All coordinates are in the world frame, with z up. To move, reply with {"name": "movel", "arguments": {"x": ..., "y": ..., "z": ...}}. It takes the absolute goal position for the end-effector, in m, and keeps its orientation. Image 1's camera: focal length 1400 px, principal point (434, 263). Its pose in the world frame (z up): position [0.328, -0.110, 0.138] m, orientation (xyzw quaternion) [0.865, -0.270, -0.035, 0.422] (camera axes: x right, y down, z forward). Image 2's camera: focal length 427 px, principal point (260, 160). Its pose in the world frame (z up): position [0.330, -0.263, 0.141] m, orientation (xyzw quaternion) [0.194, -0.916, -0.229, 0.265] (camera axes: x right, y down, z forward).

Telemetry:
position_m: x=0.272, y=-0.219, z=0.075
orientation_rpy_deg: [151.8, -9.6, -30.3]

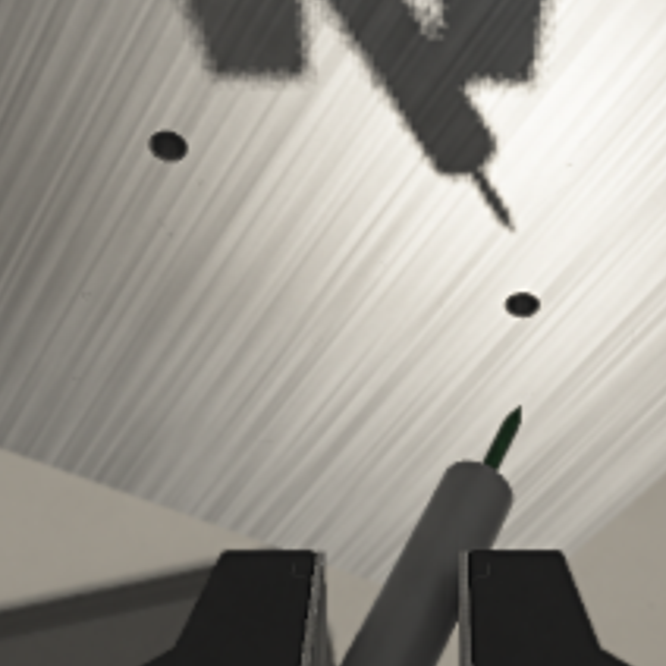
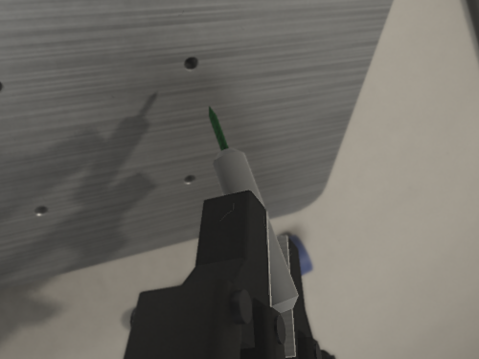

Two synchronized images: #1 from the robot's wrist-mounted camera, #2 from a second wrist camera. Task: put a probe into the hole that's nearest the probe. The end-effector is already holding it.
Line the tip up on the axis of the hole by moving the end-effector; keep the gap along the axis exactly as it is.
{"name": "movel", "arguments": {"x": 0.272, "y": -0.220, "z": 0.075}}
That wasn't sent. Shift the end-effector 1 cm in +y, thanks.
{"name": "movel", "arguments": {"x": 0.272, "y": -0.209, "z": 0.075}}
